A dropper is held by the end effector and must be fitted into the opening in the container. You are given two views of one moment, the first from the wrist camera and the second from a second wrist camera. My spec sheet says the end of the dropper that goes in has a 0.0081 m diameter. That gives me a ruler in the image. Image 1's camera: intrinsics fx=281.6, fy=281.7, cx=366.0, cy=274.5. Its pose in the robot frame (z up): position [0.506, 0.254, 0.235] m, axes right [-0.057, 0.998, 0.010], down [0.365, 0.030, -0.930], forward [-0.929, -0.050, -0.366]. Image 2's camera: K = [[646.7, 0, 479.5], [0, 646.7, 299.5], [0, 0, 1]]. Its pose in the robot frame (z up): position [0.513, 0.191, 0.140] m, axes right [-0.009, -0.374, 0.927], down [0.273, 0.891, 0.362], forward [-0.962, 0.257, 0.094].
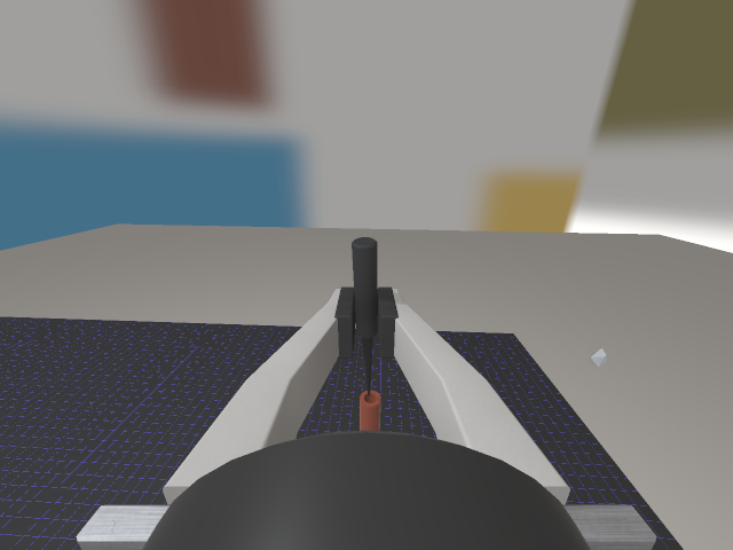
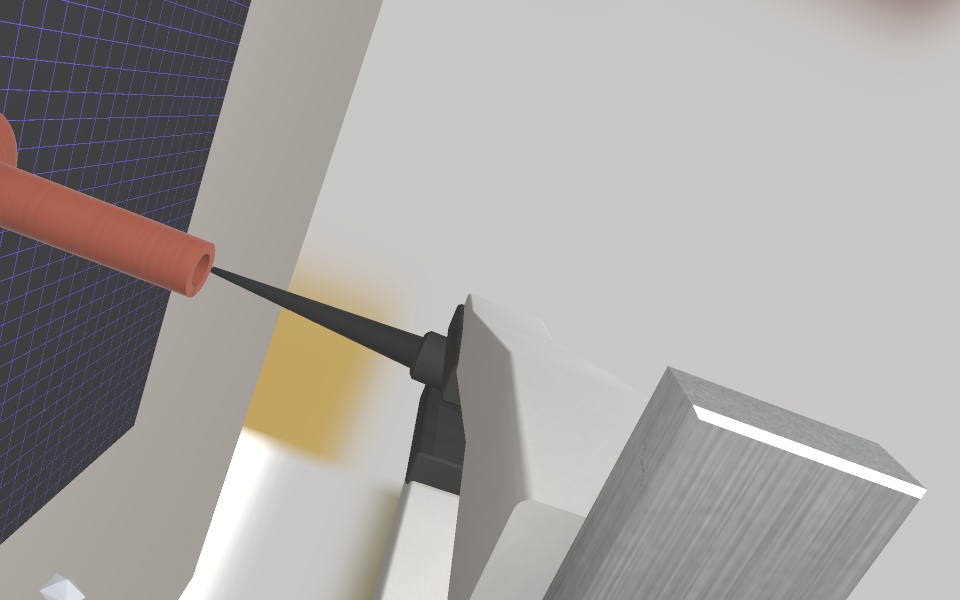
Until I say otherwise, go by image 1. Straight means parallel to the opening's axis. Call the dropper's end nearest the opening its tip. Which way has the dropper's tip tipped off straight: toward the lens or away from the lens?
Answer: Away from the lens, by 8°.

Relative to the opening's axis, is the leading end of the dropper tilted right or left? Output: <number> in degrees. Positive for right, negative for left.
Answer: 2

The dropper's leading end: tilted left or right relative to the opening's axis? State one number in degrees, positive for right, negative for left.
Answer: 2

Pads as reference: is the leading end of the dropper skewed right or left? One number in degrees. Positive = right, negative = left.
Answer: 1
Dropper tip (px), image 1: [369, 394]
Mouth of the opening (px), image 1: [370, 398]
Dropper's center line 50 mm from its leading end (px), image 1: [367, 337]
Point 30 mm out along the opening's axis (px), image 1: [371, 361]
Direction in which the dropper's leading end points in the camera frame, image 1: [0.02, 0.87, 0.49]
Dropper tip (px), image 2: [212, 269]
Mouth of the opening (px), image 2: [201, 270]
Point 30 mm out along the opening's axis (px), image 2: [318, 314]
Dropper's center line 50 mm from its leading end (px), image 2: [402, 346]
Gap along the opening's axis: 2.4 mm
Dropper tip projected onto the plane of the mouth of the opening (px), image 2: [203, 266]
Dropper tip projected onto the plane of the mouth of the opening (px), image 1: [368, 397]

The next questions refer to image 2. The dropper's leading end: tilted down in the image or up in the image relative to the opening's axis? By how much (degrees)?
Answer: Up, 1°

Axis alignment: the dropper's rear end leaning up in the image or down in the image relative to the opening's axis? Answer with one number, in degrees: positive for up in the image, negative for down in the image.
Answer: -1
